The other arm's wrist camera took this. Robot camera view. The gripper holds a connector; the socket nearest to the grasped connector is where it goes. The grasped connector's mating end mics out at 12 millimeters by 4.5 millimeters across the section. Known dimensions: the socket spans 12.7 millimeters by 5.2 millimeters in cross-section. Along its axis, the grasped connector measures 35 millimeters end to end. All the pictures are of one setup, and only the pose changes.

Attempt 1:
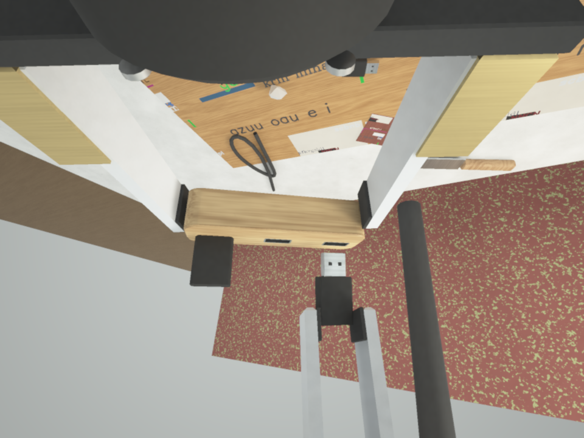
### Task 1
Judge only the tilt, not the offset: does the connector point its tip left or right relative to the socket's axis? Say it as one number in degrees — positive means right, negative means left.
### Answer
3
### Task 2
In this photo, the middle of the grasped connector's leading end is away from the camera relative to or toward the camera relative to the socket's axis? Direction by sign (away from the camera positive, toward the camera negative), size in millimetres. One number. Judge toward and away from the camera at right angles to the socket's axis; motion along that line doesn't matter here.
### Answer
-1.7
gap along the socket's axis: 5.3 mm

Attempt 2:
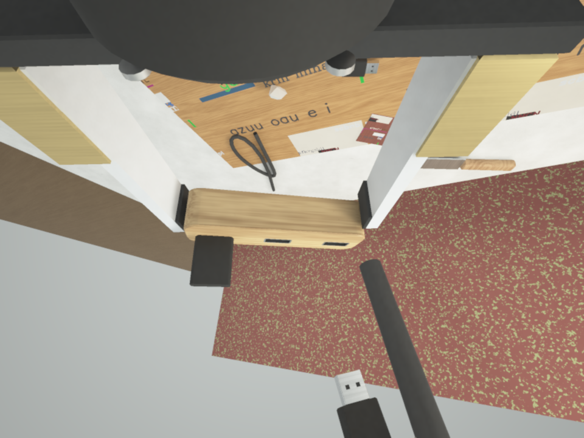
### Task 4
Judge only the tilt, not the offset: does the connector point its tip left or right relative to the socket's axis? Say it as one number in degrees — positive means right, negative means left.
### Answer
-16
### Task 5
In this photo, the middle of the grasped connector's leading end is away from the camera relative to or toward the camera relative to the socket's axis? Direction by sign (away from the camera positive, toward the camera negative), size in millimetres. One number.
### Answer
5.6
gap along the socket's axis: 61.2 mm
